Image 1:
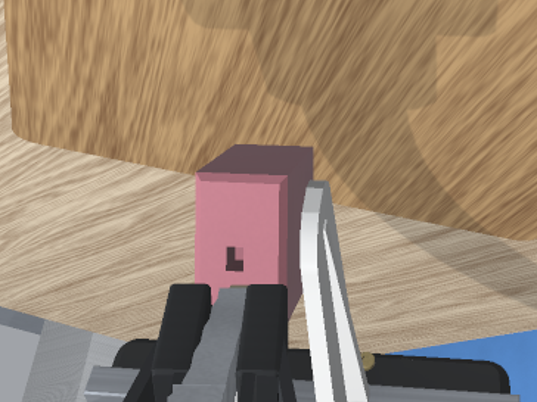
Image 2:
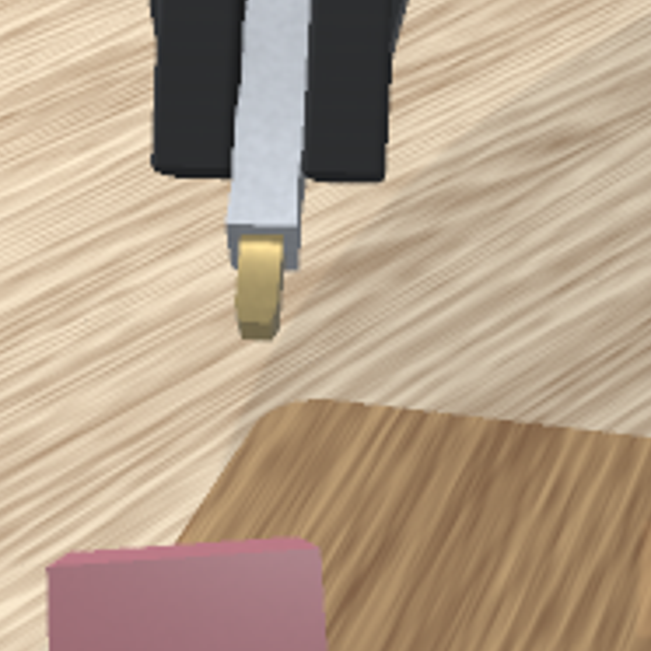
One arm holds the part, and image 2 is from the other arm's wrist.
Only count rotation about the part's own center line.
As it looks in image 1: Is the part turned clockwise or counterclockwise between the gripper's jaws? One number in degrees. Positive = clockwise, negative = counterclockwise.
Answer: 0

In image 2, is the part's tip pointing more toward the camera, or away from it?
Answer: Toward
